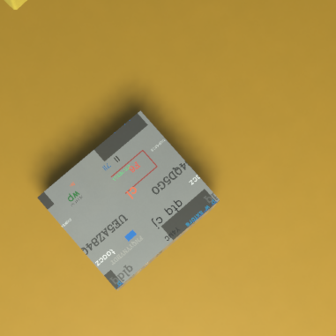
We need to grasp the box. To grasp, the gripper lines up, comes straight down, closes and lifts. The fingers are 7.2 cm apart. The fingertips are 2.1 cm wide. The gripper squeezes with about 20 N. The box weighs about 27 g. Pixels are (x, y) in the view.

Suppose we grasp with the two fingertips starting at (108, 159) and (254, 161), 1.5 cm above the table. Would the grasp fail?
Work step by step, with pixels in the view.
Way in: a finger hits the box at (91, 151).
Answer: Yes
